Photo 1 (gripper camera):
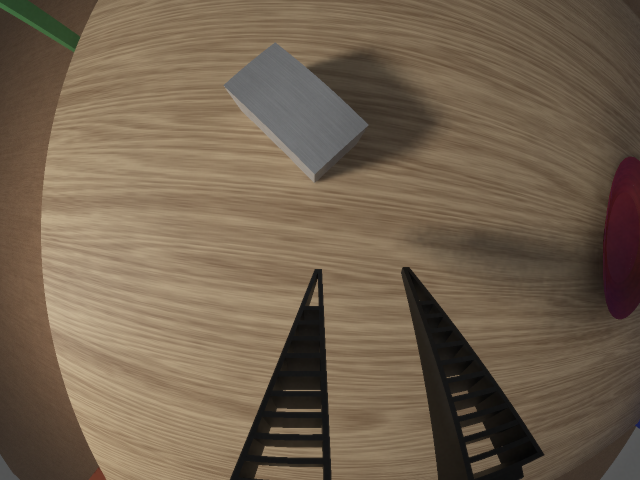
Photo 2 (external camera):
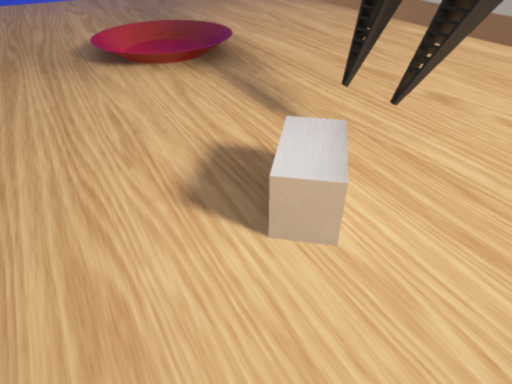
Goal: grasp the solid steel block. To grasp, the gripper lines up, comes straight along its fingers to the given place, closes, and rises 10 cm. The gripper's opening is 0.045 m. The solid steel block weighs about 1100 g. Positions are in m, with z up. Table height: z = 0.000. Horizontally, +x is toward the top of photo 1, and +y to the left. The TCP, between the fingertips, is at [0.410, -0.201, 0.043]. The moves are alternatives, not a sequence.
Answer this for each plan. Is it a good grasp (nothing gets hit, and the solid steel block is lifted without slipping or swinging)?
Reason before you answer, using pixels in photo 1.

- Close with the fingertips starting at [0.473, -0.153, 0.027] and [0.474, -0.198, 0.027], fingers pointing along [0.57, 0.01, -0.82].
Open fingertips: [278, 160] and [354, 159]
Their height above the table: 0.027 m
Way in: clear.
The fingers overlap it by 0.020 m from their tips.
They meet a corner or a slope.
That's too steep for friction to hold.
Answer: No

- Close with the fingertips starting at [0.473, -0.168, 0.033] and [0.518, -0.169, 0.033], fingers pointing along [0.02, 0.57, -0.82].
Open fingertips: [303, 158] and [306, 88]
Their height above the table: 0.033 m
Way in: a finger hits the solid steel block at [321, 155].
Answer: No
